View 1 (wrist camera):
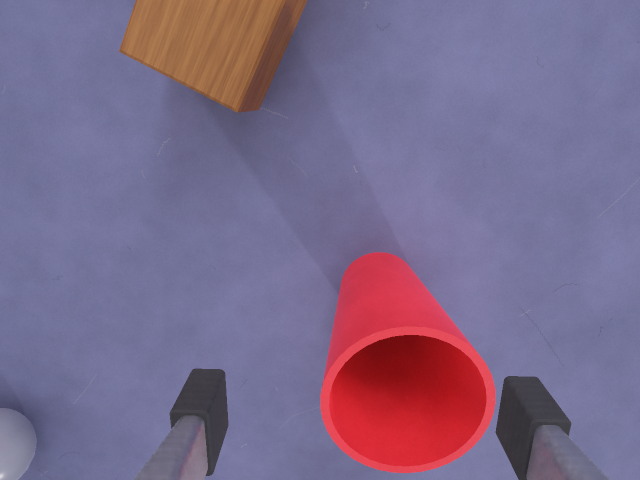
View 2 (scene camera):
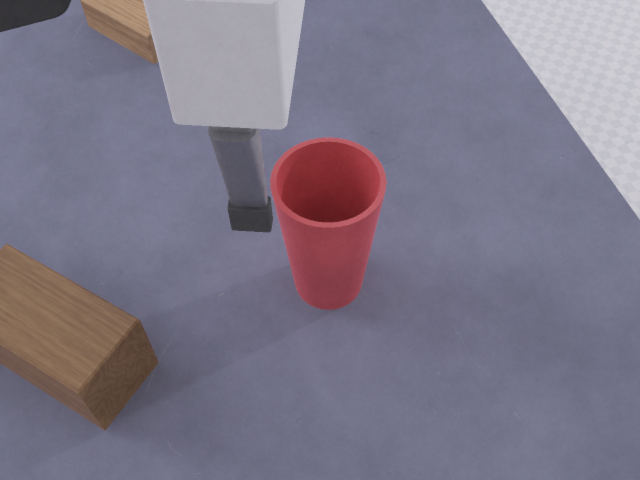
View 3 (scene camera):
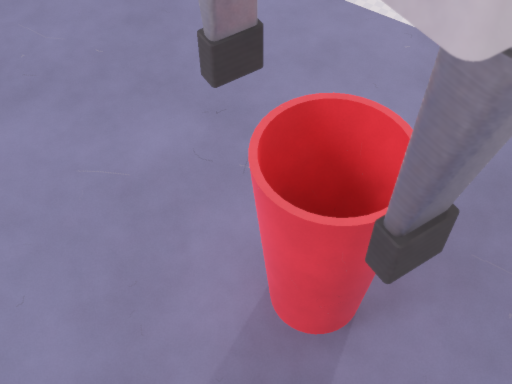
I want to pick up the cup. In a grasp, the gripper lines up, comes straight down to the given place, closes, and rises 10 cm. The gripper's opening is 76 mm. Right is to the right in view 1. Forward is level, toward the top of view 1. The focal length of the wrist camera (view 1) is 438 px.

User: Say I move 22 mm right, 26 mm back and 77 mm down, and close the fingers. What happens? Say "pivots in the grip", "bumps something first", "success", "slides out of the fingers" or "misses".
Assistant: success
